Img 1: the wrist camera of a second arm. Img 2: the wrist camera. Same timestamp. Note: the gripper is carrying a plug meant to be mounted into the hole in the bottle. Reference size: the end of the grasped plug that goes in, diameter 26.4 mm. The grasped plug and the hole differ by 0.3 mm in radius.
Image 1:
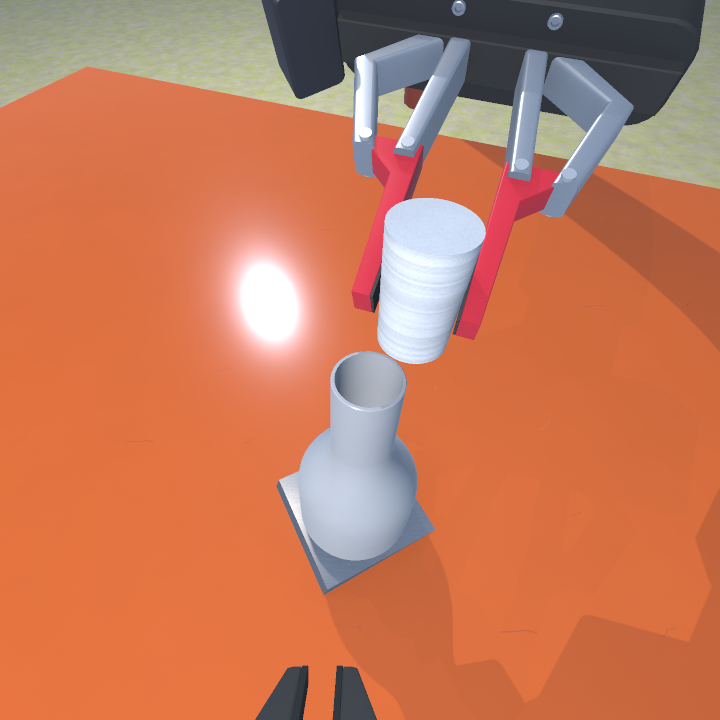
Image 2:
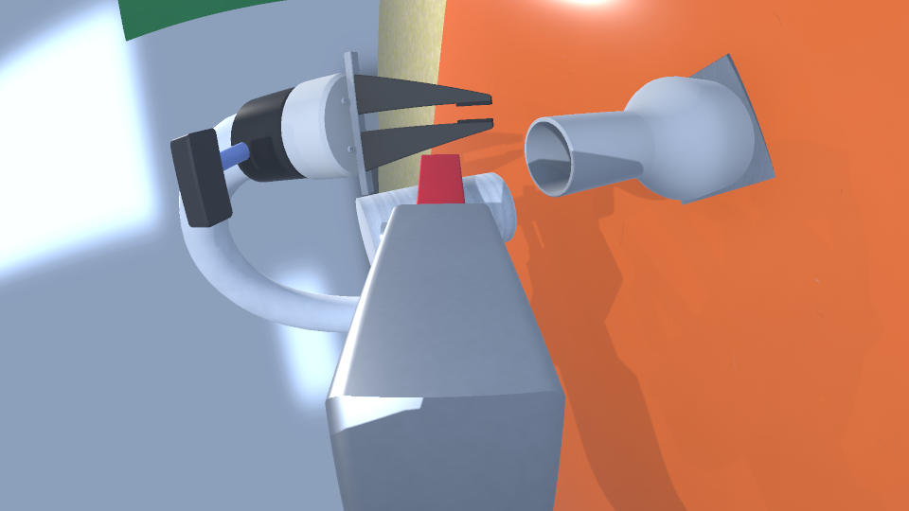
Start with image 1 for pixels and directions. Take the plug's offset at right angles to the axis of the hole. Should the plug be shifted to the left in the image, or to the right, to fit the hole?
It should be shifted to the left.
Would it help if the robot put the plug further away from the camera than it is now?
No
